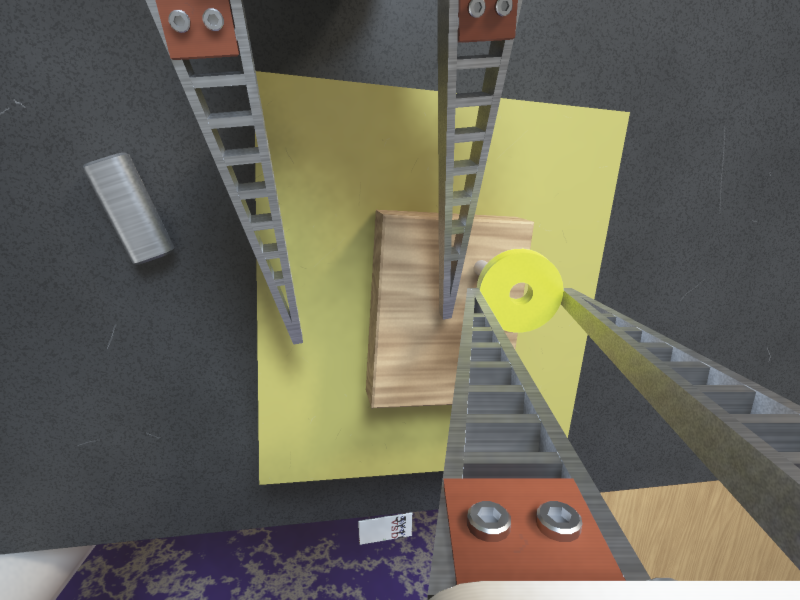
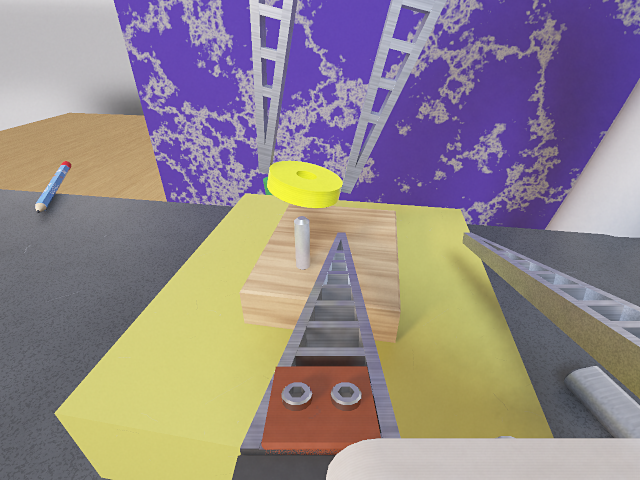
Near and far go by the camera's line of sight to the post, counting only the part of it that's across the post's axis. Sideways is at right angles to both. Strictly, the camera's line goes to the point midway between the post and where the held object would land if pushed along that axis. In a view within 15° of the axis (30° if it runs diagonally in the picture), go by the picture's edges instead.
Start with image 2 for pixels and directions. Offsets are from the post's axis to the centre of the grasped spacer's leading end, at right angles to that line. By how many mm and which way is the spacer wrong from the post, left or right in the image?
1 mm right
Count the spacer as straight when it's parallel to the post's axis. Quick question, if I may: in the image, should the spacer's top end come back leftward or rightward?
It should come back 12° leftward.
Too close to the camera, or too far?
Too close.
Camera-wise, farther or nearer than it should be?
Nearer
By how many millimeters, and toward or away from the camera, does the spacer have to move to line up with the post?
1 mm away from the camera.
